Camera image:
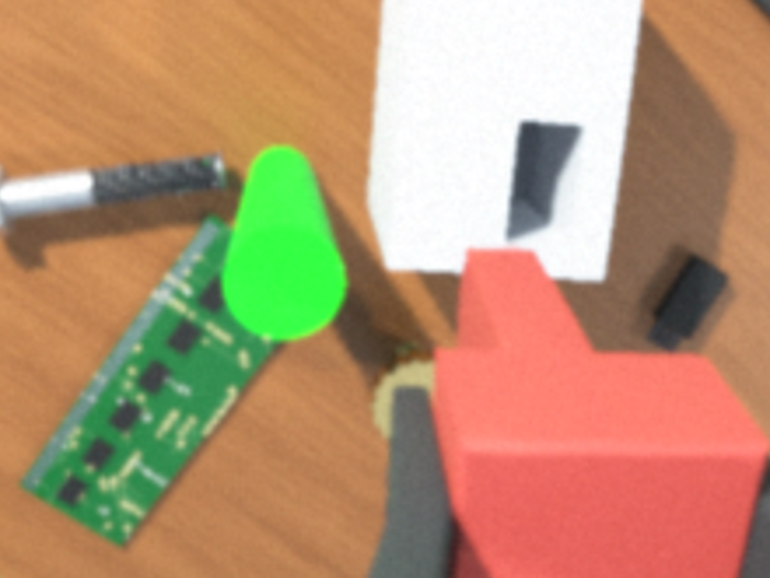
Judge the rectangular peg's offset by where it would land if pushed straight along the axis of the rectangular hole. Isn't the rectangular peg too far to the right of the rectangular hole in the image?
No
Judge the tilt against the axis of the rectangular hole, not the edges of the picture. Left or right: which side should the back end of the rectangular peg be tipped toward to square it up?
Right
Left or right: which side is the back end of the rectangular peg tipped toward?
Left
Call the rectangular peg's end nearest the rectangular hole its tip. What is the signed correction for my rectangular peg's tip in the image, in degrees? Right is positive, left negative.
-2°
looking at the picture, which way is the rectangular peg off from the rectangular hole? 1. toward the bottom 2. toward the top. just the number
1
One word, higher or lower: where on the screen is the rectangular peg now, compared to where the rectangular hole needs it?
lower
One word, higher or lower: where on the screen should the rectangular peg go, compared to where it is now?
higher
